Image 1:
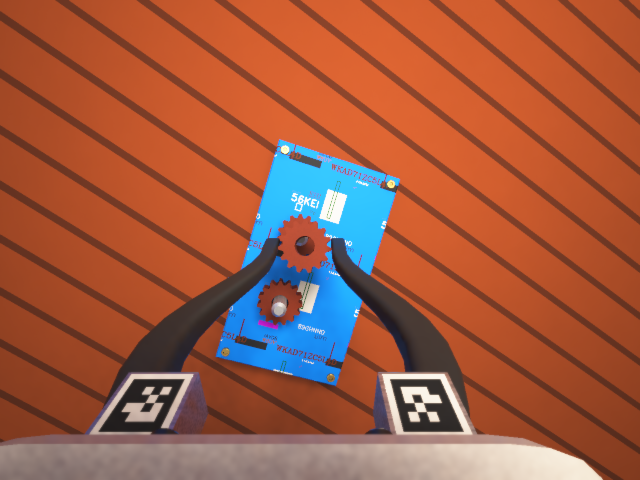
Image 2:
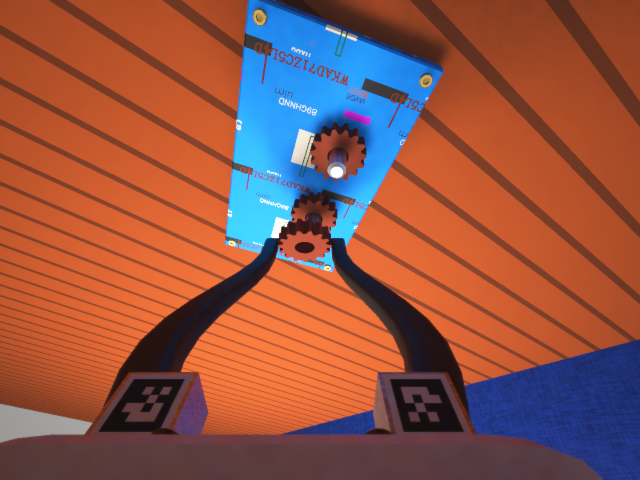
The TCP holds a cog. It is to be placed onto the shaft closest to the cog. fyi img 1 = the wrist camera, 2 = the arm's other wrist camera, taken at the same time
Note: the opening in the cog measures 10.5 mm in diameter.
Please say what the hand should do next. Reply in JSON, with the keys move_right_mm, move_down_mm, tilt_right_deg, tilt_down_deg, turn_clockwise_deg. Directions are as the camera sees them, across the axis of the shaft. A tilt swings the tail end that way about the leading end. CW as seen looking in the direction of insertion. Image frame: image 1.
{"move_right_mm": -2.9, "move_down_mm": -4.1, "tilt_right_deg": 6, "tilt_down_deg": 8, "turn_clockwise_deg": 0}
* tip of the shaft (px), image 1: x=300, y=238
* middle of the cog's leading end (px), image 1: x=305, y=246
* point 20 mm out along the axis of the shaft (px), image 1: x=301, y=241
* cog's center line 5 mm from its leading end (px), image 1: x=305, y=246
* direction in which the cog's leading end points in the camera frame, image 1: [0.02, 0.07, 1.00]
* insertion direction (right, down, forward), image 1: [-0.09, -0.06, 0.99]
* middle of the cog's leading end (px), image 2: x=304, y=235
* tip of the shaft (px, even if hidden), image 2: x=311, y=235
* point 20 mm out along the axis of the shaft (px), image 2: x=307, y=262
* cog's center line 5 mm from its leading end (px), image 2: x=304, y=242
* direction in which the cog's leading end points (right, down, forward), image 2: [-0.02, -0.79, 0.61]
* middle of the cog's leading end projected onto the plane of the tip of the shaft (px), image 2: x=305, y=229
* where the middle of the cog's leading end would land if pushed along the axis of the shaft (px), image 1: x=305, y=245

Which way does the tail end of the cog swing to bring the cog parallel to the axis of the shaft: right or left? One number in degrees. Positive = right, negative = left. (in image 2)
-7

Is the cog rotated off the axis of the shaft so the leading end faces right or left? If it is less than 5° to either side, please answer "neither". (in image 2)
left

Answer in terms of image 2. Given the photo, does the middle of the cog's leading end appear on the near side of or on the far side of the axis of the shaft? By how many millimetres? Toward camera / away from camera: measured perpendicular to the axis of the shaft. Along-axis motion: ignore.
3.7 mm to the near side
